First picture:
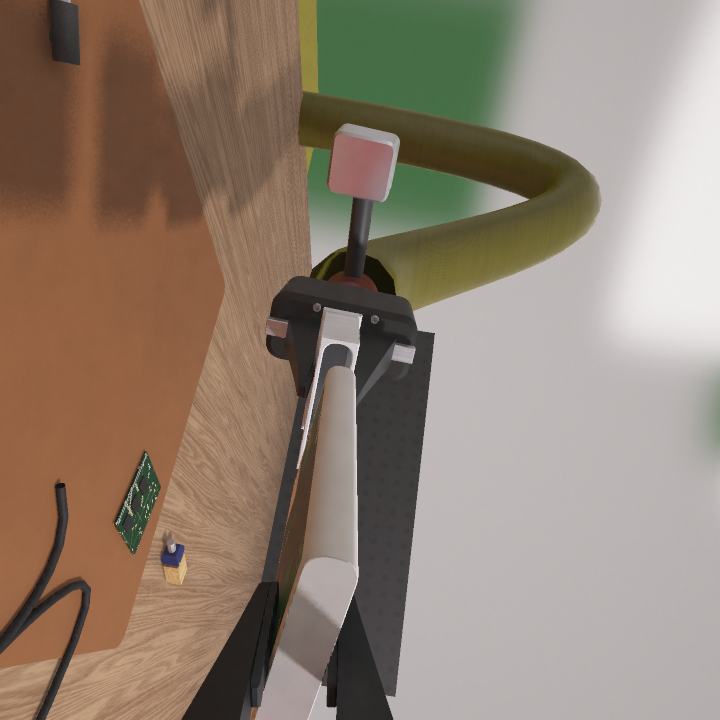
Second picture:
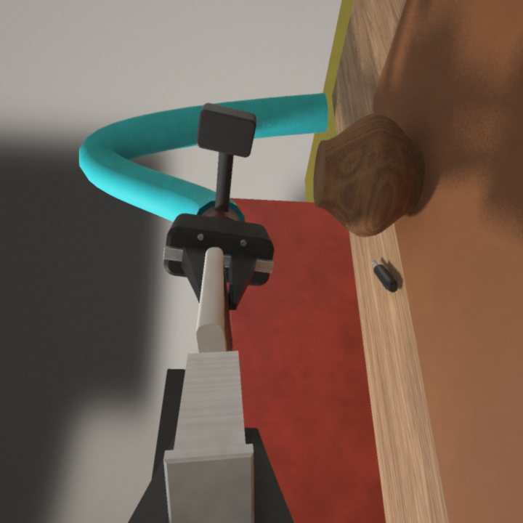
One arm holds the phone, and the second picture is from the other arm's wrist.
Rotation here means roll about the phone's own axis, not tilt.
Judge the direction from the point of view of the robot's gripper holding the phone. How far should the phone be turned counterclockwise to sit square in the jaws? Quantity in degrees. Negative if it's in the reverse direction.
15
